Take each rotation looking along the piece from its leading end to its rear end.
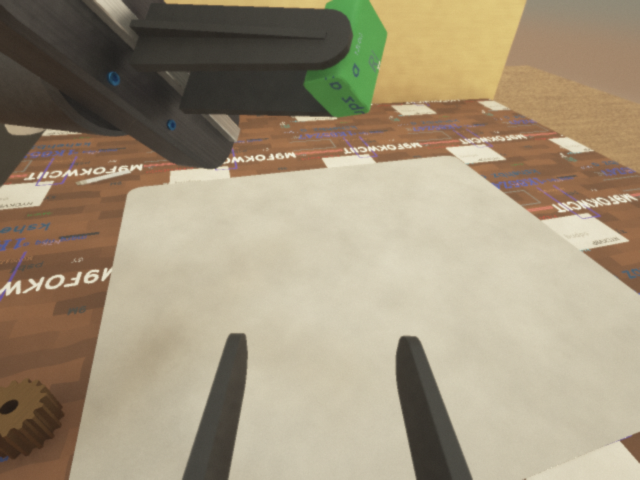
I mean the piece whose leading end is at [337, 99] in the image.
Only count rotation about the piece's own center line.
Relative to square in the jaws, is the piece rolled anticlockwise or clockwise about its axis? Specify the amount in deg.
Anticlockwise, 20°
